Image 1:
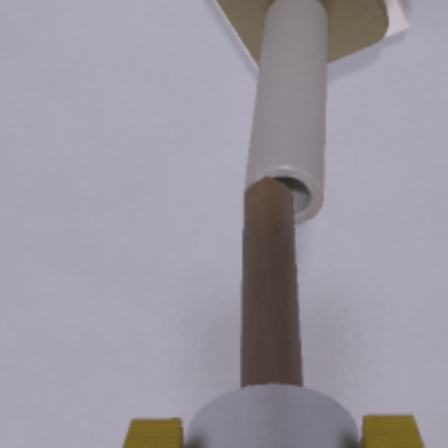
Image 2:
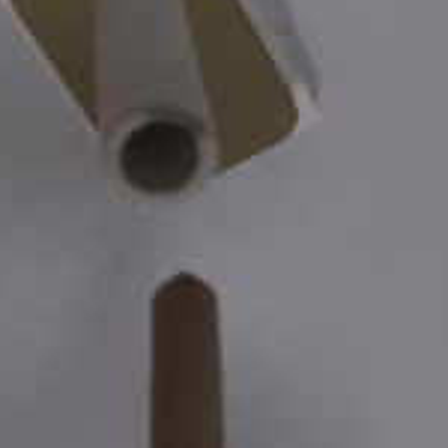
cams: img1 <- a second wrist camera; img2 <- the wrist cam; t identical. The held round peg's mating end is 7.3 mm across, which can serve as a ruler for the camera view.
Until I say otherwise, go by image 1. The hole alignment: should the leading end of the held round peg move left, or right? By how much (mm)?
right, 3 mm
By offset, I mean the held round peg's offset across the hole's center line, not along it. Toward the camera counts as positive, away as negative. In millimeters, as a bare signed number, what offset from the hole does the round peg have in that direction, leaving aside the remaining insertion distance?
11
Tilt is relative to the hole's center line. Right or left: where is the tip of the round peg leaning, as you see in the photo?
left
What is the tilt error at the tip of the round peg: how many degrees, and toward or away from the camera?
5° away from the camera
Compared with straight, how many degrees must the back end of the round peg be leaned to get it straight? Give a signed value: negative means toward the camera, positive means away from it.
+5°
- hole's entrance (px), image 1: [283, 198]
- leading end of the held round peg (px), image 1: [267, 182]
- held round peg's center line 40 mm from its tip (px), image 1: [271, 387]
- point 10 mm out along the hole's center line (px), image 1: [280, 240]
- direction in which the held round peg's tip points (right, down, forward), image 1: [-0.01, -0.62, 0.78]
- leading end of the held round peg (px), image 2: [184, 279]
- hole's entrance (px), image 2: [159, 158]
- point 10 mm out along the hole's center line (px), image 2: [166, 201]
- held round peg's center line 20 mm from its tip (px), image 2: [186, 403]
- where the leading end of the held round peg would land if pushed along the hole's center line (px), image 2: [178, 239]
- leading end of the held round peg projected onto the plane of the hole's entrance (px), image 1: [271, 146]
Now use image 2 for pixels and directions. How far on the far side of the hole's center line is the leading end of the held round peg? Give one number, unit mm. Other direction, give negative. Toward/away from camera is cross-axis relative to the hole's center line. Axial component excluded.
11
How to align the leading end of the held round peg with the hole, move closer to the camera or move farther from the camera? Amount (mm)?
closer, 11 mm
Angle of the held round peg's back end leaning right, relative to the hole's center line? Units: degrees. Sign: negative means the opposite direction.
-5
